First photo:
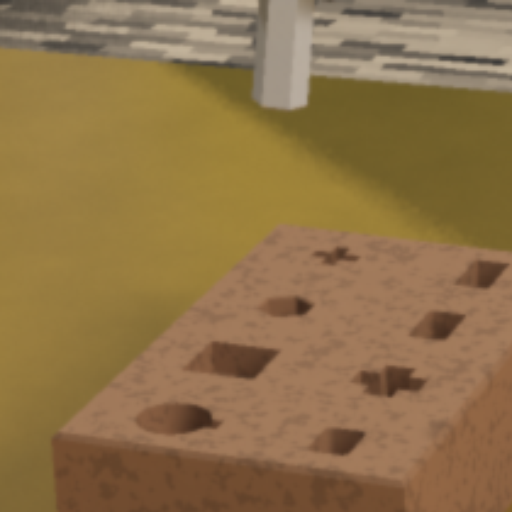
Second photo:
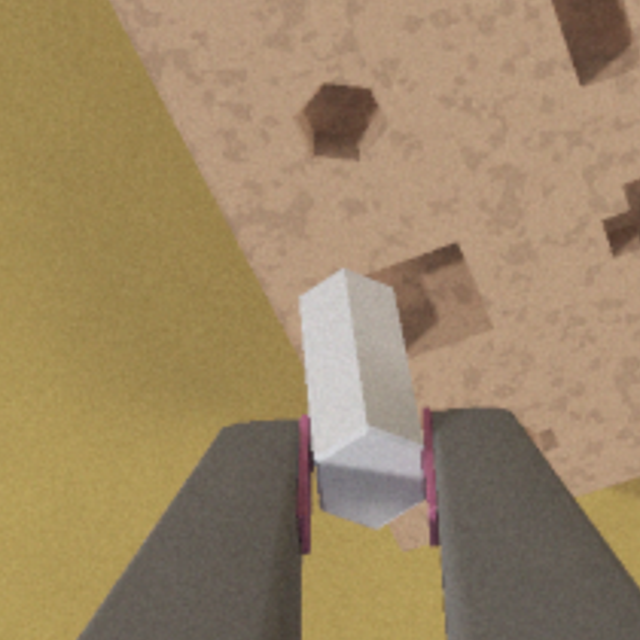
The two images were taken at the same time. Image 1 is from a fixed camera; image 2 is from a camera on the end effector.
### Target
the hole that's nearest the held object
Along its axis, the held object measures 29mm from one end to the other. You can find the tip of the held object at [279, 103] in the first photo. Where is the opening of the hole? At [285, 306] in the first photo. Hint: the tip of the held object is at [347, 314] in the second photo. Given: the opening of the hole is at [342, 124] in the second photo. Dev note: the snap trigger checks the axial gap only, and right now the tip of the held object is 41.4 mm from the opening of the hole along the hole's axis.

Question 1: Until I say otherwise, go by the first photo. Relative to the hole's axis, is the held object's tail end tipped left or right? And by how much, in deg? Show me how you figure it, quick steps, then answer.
Leading end at [279, 103]
10 mm back along its center line: [283, 52]
If it were straight, that would be at [277, 52]
The difference has a component of 5.5 px right
At about 5.32 px/mm, that's 5.5 / 5.32 = 1.0 mm
Its tail end leans asin(1.0 / 10) = 6° that way, so its leading end points left
Final answer: Right, 6 degrees

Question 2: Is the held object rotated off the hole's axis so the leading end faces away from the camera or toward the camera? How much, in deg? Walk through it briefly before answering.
Leading end at [279, 103]
10 mm back along its center line: [283, 52]
If it were straight, that would be at [277, 52]
The difference has a component of 0.7 px away from the camera
At about 1.67 px/mm, that's 0.7 / 1.67 = 0.4 mm
Its tail end leans asin(0.4 / 10) = 2° that way, so its leading end points toward the camera
Final answer: Toward, 2 degrees

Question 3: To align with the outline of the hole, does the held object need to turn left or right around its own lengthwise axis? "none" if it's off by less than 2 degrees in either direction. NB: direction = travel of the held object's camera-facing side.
Right
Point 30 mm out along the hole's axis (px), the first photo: [280, 161]
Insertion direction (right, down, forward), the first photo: [-0.02, 0.88, 0.47]
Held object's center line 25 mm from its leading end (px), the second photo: [367, 452]
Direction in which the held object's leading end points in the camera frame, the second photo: [-0.08, -0.55, 0.83]
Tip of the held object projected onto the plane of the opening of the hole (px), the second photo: [340, 119]
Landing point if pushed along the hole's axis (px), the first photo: [287, 304]

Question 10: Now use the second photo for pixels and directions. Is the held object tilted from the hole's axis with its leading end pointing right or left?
Left

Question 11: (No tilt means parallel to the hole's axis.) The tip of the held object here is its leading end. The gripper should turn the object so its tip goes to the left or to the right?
So the tip goes to the right.

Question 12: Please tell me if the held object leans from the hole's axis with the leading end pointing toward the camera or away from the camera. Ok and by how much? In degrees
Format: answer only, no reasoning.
Away, 6 degrees

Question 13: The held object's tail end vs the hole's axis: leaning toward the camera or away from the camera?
Toward
